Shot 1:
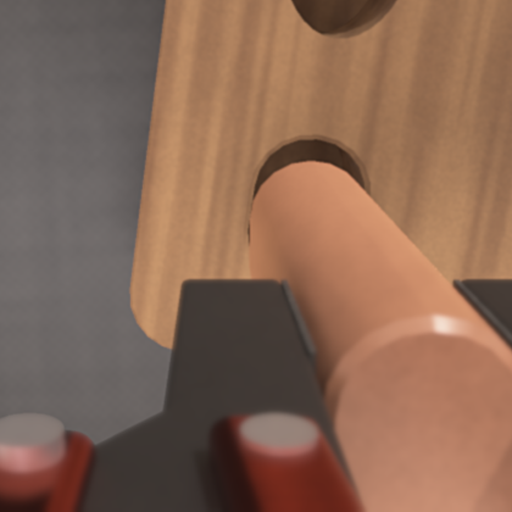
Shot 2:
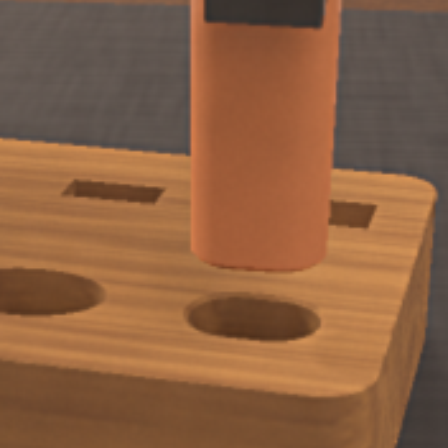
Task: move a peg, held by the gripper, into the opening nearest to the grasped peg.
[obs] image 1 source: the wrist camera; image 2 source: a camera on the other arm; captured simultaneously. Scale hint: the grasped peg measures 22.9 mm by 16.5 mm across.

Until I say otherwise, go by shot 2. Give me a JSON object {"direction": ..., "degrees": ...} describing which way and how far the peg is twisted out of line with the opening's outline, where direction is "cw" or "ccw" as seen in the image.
{"direction": "ccw", "degrees": 7}
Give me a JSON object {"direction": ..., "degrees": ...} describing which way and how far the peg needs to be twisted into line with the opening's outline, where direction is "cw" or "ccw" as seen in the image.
{"direction": "cw", "degrees": 7}
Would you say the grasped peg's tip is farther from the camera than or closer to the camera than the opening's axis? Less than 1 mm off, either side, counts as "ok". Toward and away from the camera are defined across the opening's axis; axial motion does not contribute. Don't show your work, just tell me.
closer
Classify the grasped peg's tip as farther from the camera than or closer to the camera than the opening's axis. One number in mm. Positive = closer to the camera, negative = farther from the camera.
1.5
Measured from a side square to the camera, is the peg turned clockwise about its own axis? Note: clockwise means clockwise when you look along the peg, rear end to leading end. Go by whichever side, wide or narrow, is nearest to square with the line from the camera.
yes
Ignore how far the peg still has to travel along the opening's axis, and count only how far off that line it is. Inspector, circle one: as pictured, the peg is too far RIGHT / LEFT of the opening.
Right
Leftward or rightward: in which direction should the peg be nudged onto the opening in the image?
Leftward
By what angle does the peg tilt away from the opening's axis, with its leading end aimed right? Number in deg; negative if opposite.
-1
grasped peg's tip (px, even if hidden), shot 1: (307, 240)
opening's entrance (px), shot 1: (306, 215)
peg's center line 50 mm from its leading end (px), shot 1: (384, 380)
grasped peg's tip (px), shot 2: (258, 254)
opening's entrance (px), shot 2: (254, 315)
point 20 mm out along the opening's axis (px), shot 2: (254, 205)
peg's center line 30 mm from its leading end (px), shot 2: (263, 73)
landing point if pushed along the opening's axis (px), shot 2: (258, 319)
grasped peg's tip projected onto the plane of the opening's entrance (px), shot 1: (297, 220)
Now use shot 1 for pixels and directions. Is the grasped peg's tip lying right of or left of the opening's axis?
left
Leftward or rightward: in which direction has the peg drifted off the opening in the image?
Leftward
